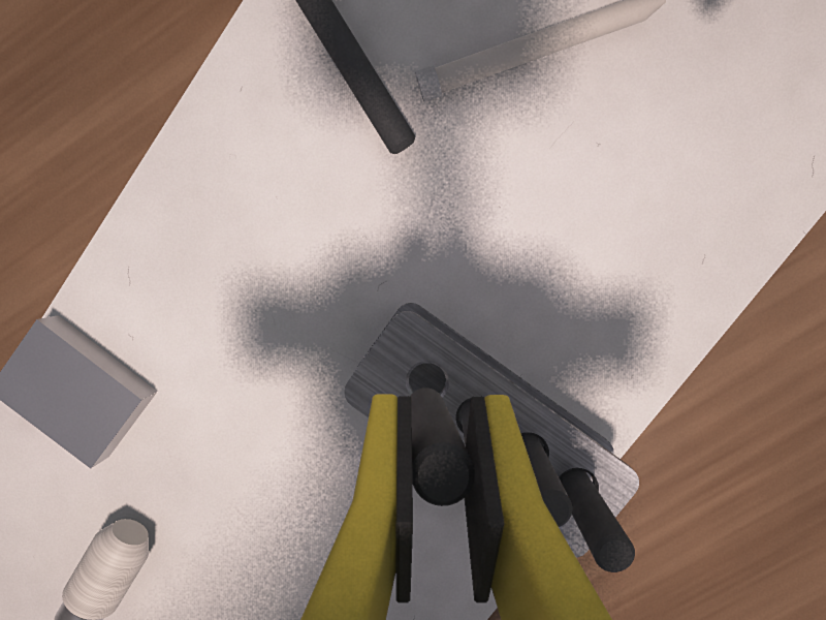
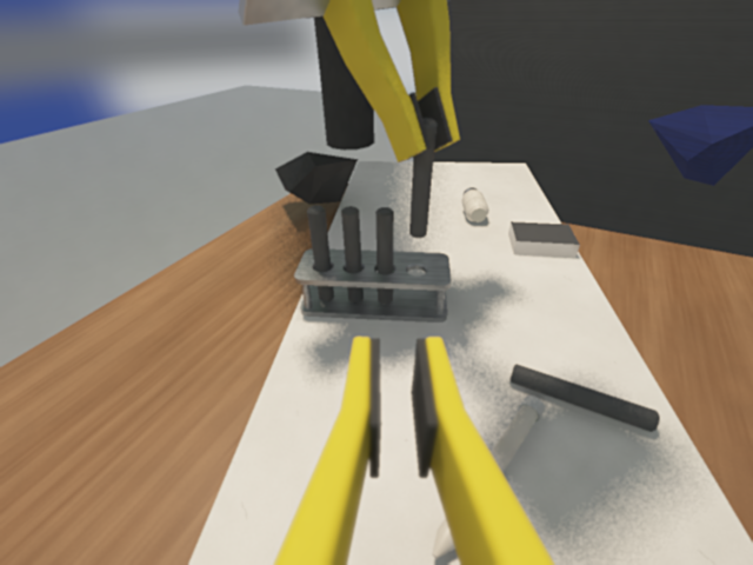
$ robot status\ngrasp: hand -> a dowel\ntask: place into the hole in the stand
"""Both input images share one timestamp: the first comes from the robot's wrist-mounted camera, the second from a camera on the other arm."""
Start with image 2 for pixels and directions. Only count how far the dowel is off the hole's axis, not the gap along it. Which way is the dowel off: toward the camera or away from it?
Away from the camera, 0.7 mm.
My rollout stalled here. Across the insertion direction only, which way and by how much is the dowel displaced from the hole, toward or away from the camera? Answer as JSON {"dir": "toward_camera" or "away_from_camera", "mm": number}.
{"dir": "away_from_camera", "mm": 0.7}
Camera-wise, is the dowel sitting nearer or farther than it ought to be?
farther
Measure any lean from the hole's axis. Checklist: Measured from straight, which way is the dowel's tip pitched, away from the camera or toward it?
The tip is pitched 7° away from the camera.
